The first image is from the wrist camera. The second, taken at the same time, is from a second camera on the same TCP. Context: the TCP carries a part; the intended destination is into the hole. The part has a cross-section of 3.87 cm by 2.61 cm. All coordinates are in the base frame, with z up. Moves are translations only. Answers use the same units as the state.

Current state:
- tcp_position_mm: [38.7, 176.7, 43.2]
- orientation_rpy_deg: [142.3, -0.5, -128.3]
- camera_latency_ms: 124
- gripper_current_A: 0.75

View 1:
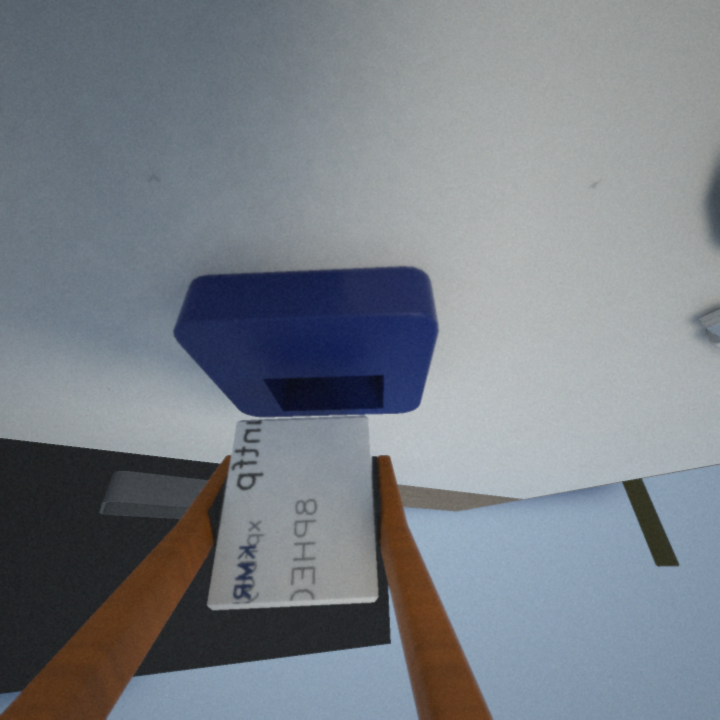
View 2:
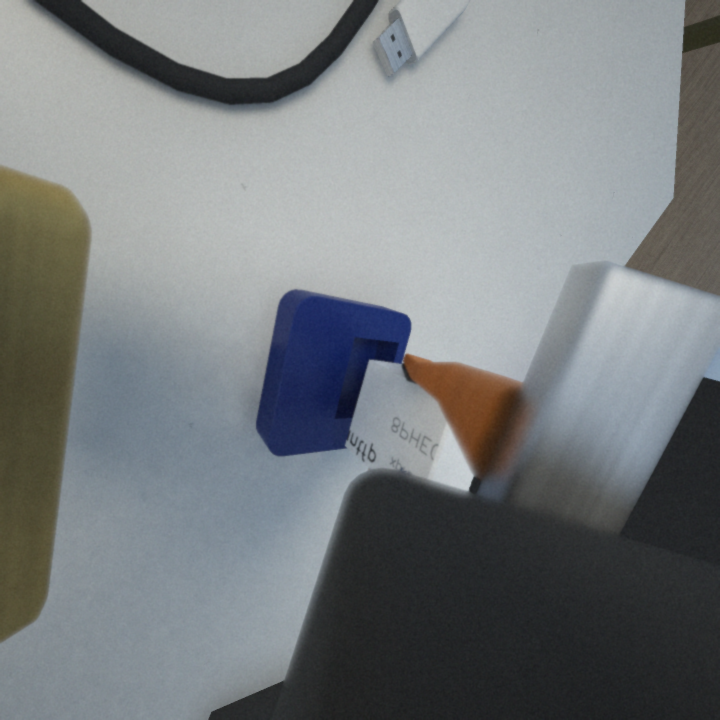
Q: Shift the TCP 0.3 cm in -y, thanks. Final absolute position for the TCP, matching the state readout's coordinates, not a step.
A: [38.7, 173.7, 43.2]
